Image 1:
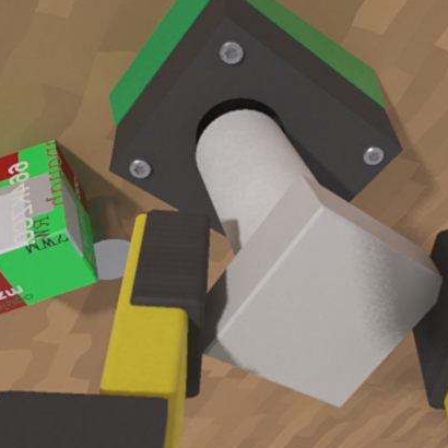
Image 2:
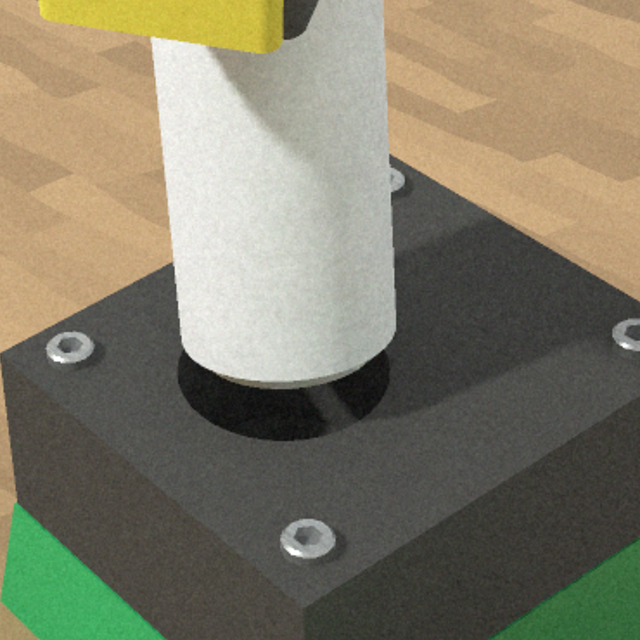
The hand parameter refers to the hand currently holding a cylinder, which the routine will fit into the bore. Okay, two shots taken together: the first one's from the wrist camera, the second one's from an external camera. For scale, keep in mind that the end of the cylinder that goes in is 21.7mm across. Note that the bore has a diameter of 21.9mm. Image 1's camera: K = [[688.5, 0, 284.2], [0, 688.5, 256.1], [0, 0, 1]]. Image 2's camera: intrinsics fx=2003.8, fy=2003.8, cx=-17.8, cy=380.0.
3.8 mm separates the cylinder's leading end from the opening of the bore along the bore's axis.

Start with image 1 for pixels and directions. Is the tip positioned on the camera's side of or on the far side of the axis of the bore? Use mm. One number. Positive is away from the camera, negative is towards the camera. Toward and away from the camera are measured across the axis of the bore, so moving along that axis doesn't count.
0.7
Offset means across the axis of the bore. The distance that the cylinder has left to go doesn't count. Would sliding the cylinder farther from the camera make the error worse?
Yes
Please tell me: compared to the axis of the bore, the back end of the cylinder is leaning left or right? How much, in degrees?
11° right
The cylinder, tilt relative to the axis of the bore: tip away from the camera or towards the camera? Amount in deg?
5° away
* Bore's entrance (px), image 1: (240, 139)
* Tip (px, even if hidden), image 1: (239, 149)
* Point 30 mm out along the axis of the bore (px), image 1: (248, 211)
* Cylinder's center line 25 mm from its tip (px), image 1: (266, 199)
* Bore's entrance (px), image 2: (282, 369)
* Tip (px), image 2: (288, 345)
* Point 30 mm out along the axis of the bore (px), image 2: (282, 127)
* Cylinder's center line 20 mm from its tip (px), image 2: (276, 166)
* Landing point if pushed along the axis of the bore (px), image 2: (288, 373)
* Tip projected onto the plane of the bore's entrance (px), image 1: (238, 141)
